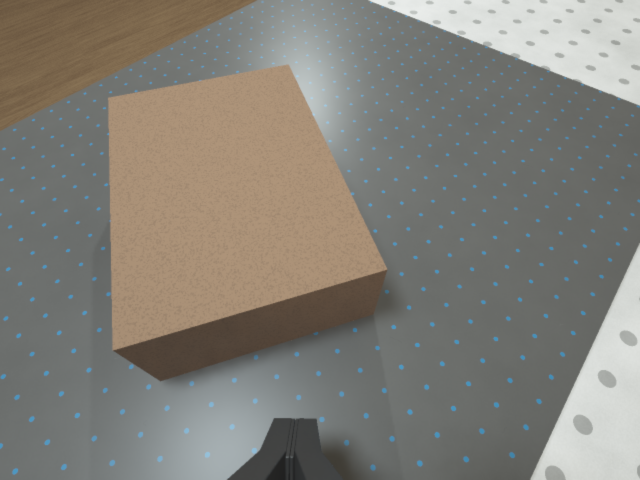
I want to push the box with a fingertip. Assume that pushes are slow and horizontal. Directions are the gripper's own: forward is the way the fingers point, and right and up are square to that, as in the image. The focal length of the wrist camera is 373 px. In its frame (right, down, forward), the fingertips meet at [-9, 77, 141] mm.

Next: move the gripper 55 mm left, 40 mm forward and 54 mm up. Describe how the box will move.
It slides, and turns clockwise by about 10° (seen from above).

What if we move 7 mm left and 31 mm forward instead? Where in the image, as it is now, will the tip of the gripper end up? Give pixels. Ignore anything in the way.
[284, 402]

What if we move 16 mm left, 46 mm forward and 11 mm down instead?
[270, 409]

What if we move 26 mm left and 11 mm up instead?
[225, 413]

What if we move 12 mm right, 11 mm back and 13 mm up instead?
[328, 424]
